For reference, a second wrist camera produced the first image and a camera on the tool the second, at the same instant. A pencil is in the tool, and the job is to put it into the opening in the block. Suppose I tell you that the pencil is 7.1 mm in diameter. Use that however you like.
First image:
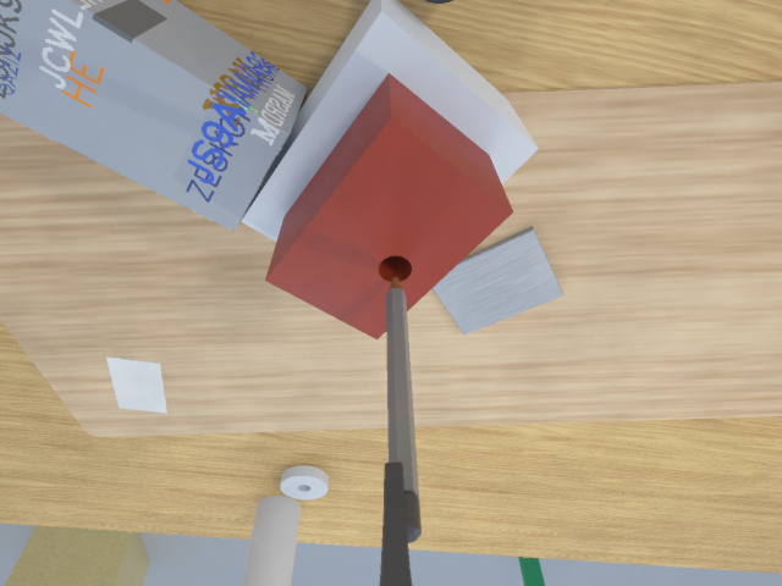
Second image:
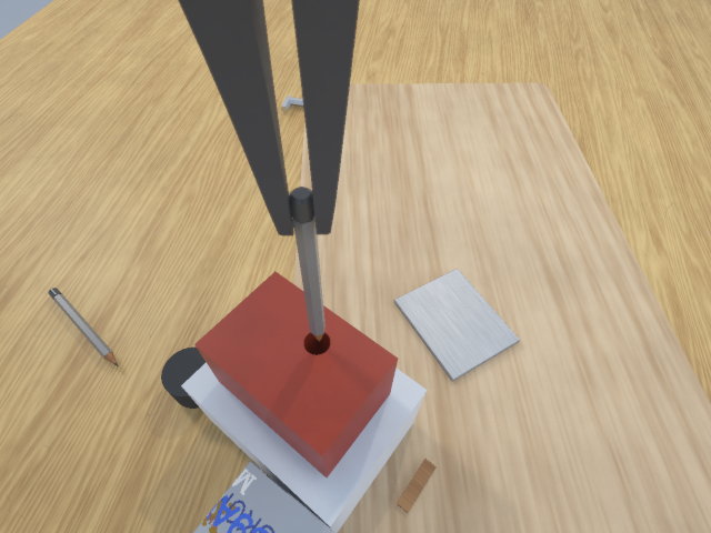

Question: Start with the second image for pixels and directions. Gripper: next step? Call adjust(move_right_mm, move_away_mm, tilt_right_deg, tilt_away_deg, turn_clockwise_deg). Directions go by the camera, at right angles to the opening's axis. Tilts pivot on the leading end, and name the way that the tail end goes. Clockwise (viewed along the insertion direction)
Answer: adjust(-1.1, 0.3, 0, 0, 0)
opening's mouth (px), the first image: (395, 269)
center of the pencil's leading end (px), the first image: (395, 274)
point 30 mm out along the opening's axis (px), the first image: (397, 325)
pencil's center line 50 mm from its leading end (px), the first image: (399, 380)
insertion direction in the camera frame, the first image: [-0.01, -0.64, 0.77]
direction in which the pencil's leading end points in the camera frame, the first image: [-0.01, -0.64, 0.77]
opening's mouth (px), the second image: (317, 342)
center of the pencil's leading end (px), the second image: (319, 341)
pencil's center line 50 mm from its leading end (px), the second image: (311, 279)
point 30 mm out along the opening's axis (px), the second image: (312, 309)
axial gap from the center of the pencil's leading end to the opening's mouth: 1.6 mm
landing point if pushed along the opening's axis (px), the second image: (319, 342)
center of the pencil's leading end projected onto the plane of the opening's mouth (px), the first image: (394, 271)
